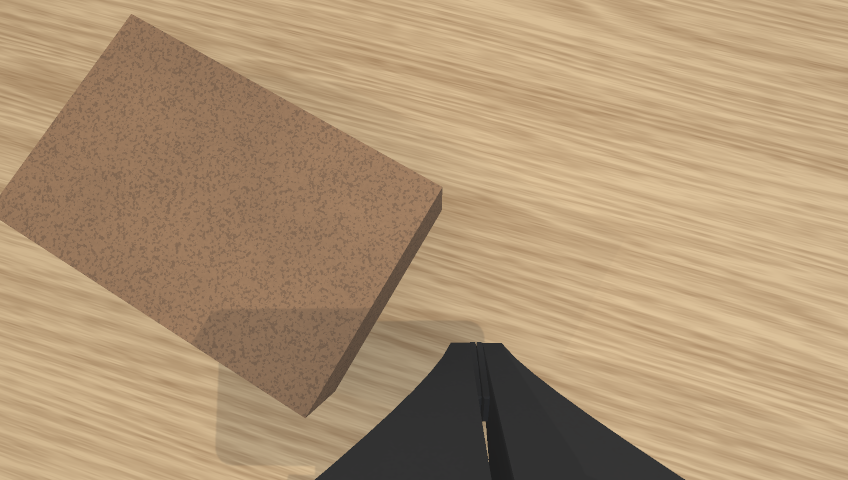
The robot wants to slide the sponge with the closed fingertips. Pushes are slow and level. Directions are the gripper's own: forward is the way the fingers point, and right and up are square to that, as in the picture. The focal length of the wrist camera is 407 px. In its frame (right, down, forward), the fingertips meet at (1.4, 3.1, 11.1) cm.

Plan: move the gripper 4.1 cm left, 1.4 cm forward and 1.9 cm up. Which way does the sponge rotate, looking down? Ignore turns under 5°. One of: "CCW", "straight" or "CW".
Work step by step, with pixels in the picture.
The push goes from (475, 353) to (331, 267).
In the picture, it goes mostly left.
The center of mass is at (237, 211).
The push's line passes through the center of mass.
Pushing left, through the center of mass, slides it with almost no turn.
Answer: straight

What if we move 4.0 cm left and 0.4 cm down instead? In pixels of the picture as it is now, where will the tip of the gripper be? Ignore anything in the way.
(330, 361)

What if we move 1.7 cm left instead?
(411, 352)
